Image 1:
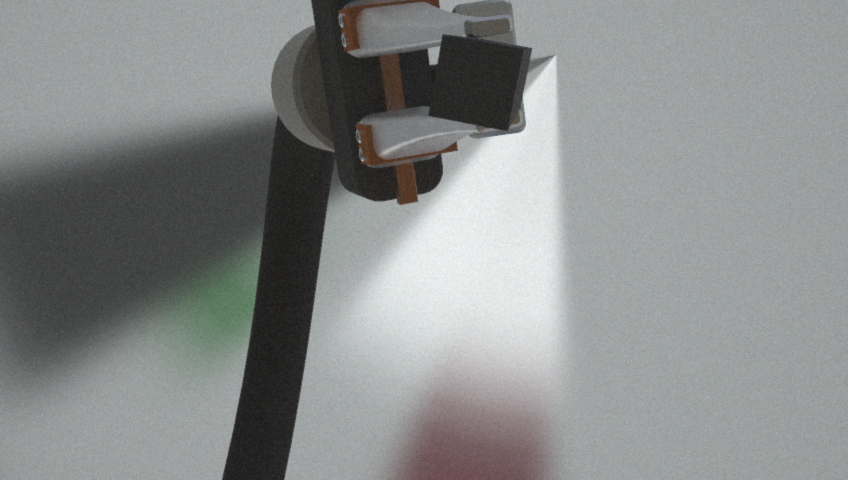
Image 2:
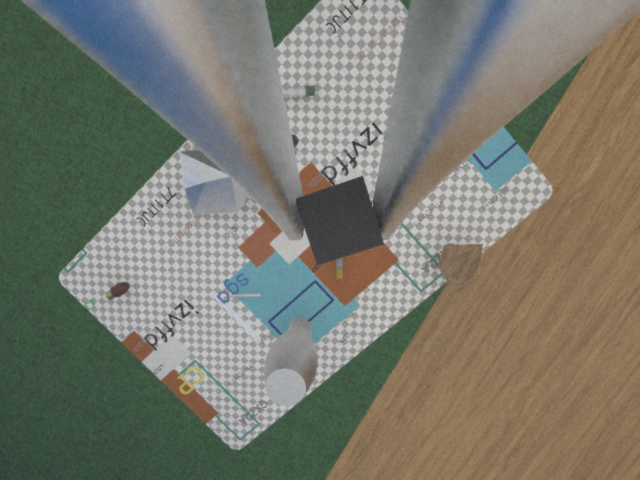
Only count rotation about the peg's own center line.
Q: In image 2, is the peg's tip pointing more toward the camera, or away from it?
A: away
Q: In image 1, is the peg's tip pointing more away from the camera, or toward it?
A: toward
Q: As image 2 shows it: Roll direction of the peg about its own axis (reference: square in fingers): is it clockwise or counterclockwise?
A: counterclockwise
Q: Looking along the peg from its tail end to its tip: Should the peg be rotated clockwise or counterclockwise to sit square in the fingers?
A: clockwise
